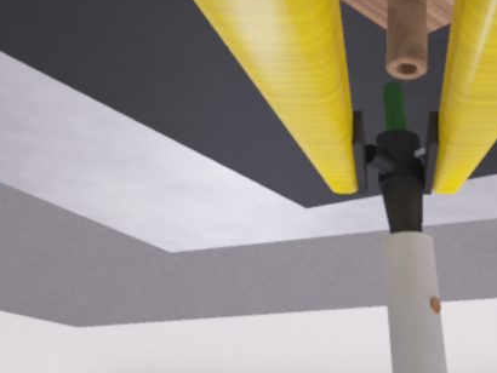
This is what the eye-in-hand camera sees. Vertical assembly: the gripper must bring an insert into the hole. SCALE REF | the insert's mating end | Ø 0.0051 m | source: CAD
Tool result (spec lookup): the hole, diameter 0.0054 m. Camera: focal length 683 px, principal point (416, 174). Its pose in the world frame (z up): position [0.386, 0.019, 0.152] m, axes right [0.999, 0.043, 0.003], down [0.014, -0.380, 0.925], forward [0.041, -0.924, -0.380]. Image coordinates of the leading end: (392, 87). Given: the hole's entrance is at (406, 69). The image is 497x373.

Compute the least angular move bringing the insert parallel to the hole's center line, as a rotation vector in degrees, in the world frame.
[3, -5, 0]

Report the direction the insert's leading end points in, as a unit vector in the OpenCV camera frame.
[-0.10, -0.90, 0.43]

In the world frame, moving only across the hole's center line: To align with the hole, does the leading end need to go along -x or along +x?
+x

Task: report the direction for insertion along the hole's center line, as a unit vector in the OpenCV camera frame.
[0.00, -0.93, 0.38]

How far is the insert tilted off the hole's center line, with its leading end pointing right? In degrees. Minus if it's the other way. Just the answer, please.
-5

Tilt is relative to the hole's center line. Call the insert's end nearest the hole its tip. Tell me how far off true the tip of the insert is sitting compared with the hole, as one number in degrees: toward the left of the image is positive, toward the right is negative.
5°

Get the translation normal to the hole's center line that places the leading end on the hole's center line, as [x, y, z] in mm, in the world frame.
[3.6, -3.5, 0.0]

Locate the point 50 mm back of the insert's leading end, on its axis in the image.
(411, 281)

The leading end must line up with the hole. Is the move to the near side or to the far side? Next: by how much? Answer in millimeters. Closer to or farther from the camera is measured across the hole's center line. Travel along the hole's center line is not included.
Far side, 4 mm

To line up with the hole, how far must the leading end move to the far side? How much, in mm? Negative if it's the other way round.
4

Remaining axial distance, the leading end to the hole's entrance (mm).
7 mm

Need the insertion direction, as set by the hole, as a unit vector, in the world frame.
[0.00, 0.00, -1.00]

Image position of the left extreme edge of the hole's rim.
(396, 69)

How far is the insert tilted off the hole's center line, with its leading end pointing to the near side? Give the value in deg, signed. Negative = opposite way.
-3

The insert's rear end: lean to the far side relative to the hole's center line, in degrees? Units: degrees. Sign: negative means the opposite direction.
-3

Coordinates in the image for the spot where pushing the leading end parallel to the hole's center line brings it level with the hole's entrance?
(392, 62)

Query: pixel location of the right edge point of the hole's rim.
(417, 69)

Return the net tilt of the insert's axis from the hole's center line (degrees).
6 degrees
